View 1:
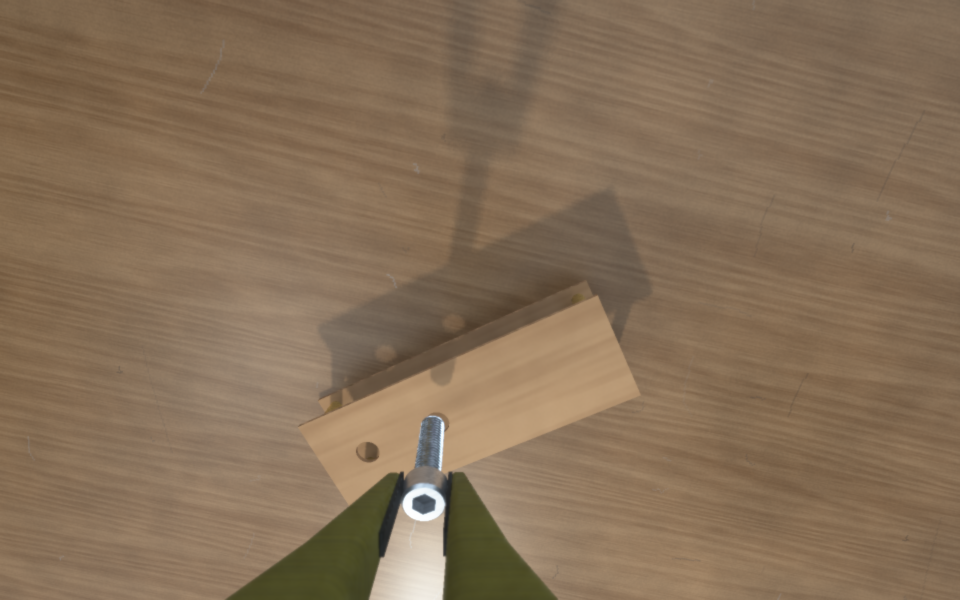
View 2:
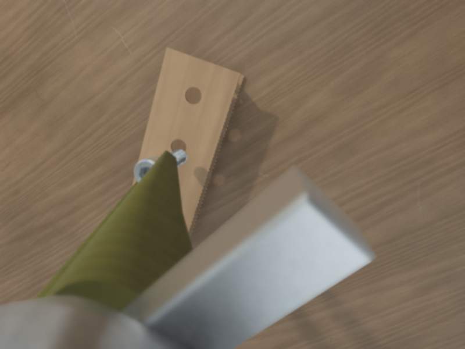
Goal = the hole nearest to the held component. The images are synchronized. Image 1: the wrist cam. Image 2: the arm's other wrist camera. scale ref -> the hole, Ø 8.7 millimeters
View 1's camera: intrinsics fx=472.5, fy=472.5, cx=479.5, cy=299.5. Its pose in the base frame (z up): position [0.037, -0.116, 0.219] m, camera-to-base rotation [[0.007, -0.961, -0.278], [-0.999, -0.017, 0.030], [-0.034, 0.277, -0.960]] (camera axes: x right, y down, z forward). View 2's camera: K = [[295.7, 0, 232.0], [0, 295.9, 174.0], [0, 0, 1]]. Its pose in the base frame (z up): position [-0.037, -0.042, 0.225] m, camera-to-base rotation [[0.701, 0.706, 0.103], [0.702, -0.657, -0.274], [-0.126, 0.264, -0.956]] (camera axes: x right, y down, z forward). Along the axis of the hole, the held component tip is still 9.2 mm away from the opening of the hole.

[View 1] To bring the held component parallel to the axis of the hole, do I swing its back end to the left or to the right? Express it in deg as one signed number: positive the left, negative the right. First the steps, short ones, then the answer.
Tip at (432, 424)
30 mm back along its center line: (425, 488)
If it were straight, that would be at (418, 483)
The difference has a component of 8.1 px to the right
At about 3.65 px/mm, that's 8.1 / 3.65 = 2.2 mm
Its back end leans asin(2.2 / 30) = 4° that way, so its tip points to the left
So: +4
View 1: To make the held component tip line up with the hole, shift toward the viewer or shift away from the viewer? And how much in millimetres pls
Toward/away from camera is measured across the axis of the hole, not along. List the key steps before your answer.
View 1: tip at (432, 424), hole at (437, 423)
View 2: tip at (180, 156), hole at (178, 147)
Let g be the gap along the axis, d the offset away from view 1's camera, and s the offset to the right in view 1
s ≈ -1.3 mm
In view 1 it looks 0.8 mm out along the axis: 0.52 g + 0.85 d + 0.01 s = 0.8
In view 2 it looks 4.6 mm across the axis (down is positive): -1.0 d + 0.04 s = 4.6
Solving: g = 9.2 mm, d = -4.7 mm
So: away, 4.7 mm
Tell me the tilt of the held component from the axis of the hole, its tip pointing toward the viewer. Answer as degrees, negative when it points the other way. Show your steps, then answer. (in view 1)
If it were straight, the held component would be seen about 32° from end-on
It's seen about 35° from end-on
Its back end leans 35 - 32 = 3° away from the viewer, so its tip points toward the viewer
So: +3
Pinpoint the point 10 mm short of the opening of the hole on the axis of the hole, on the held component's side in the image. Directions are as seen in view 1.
(433, 438)
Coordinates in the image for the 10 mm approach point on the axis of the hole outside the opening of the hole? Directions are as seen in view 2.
(172, 150)
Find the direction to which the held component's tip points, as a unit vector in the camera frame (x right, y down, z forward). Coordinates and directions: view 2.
[0.21, -0.26, 0.94]
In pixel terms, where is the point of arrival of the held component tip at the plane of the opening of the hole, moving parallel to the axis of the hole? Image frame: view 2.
(185, 153)
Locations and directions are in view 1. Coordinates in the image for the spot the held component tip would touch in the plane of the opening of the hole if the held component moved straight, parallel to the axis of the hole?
(436, 411)
